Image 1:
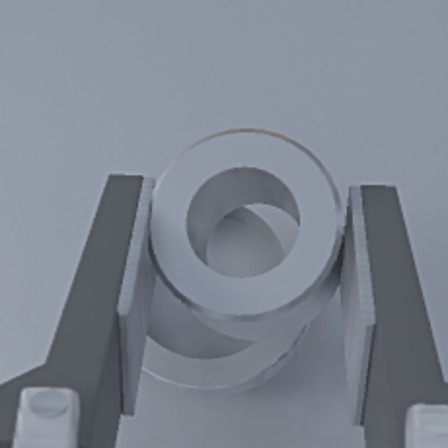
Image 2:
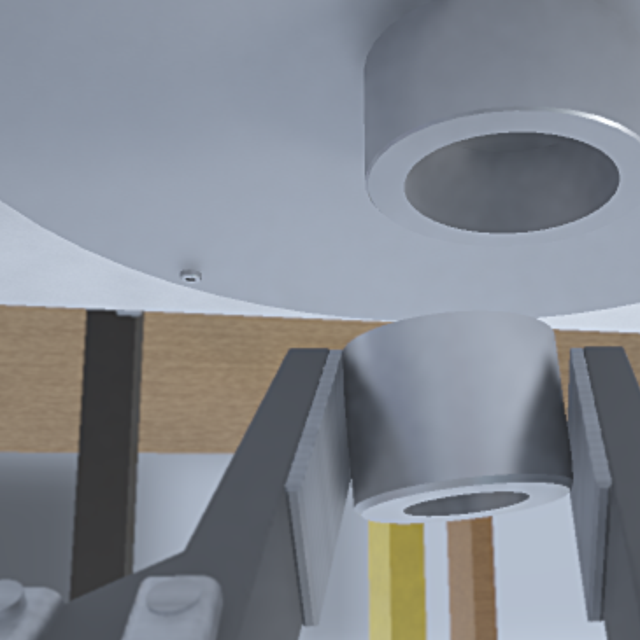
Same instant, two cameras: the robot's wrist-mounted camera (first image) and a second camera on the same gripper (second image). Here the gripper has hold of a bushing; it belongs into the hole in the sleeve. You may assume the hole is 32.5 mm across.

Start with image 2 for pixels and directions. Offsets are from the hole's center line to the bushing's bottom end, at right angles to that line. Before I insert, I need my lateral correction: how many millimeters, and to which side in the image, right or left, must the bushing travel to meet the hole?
10 mm, right
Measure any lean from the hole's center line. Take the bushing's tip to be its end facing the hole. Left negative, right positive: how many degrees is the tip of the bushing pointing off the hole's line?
-4.5°
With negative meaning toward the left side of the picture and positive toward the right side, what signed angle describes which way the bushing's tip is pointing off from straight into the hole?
-4.5°
